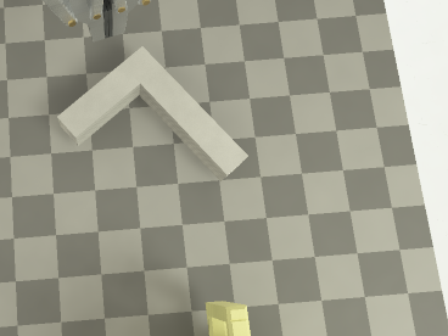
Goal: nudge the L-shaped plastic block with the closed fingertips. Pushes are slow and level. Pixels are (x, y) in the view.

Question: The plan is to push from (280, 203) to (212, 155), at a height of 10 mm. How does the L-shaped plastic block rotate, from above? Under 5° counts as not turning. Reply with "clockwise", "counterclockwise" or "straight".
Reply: straight
